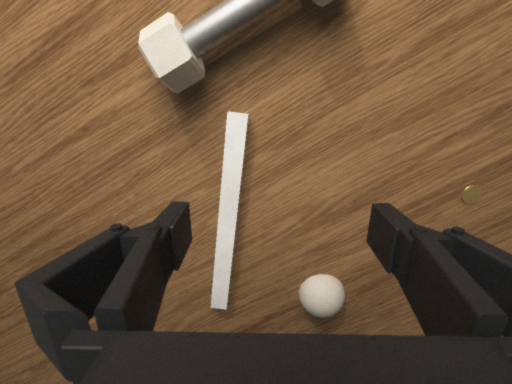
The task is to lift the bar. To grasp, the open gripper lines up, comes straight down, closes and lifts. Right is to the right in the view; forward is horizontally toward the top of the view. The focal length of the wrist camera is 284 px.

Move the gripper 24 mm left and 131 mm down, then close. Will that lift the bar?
Yes.
